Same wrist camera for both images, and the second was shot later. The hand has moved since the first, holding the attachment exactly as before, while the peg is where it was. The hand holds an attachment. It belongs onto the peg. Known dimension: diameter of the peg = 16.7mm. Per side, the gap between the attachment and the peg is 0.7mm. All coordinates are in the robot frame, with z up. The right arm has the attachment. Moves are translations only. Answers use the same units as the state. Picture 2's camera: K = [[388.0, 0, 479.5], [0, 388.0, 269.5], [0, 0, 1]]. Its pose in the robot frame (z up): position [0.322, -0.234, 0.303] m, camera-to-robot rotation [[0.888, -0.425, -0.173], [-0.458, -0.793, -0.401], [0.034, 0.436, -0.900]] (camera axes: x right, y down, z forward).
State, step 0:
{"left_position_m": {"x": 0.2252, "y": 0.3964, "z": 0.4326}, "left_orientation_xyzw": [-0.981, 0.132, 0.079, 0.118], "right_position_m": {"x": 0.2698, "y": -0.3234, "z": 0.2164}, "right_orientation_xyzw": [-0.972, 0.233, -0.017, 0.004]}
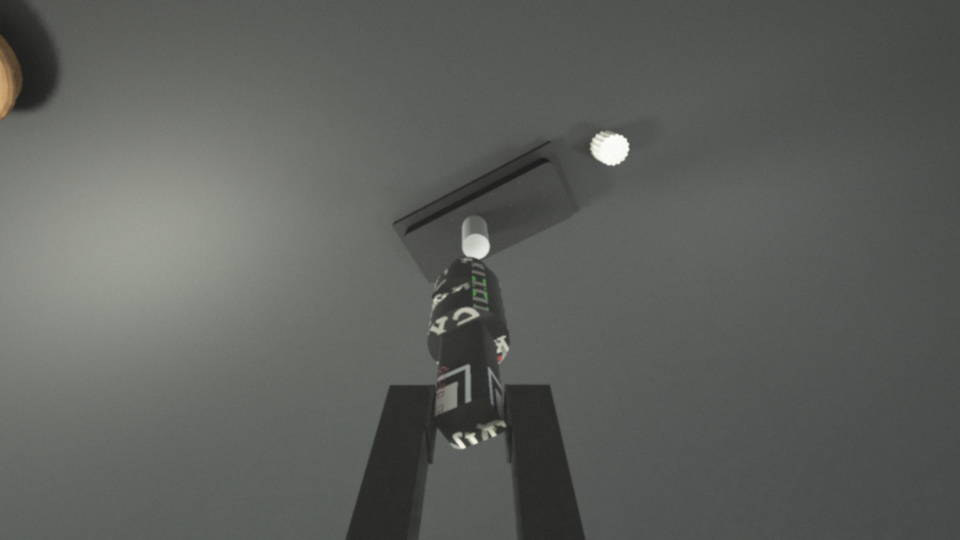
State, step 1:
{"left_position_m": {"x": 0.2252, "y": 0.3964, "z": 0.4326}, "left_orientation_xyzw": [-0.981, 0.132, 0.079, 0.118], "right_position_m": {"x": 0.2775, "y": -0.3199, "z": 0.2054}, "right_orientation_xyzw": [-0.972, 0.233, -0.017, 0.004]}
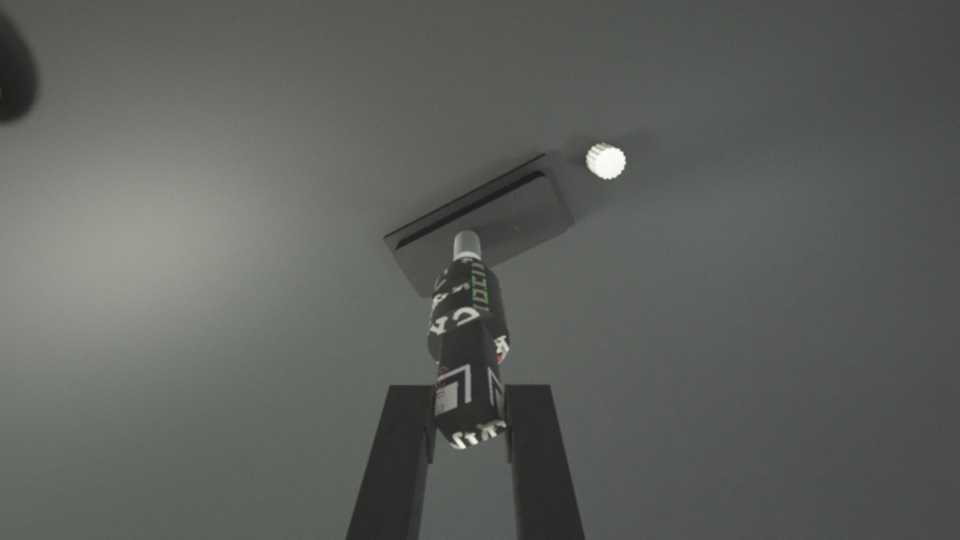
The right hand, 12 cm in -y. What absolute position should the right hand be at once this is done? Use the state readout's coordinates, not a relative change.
{"x": 0.2775, "y": -0.4399, "z": 0.2054}
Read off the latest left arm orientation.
[-0.981, 0.132, 0.079, 0.118]
